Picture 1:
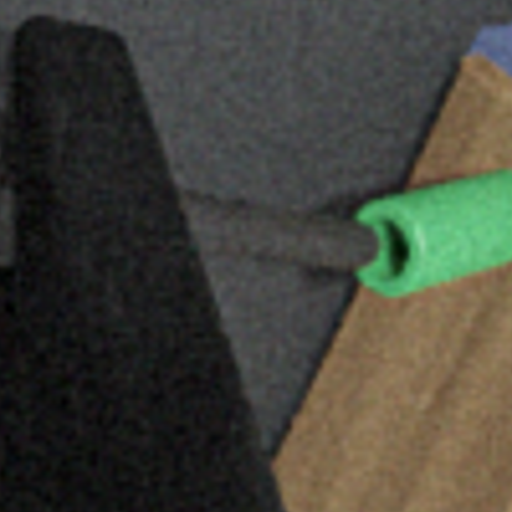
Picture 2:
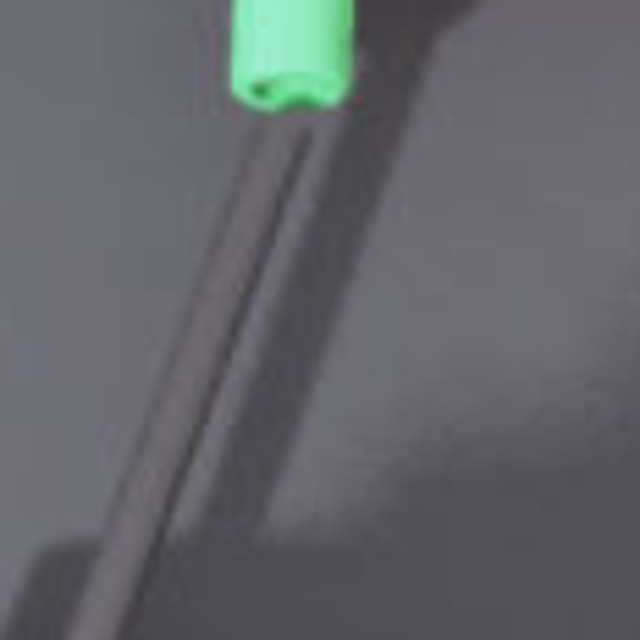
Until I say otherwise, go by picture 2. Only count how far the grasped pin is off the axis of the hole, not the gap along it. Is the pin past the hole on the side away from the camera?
Yes

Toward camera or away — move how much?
1 mm toward the camera.

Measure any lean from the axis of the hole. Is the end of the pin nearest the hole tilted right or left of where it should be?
right

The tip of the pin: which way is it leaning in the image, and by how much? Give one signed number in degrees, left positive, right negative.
-17°

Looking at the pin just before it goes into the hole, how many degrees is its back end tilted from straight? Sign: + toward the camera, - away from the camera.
+3°

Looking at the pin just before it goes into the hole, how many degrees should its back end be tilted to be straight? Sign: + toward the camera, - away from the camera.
-3°

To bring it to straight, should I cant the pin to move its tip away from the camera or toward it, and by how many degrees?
Tip toward the camera, 3°
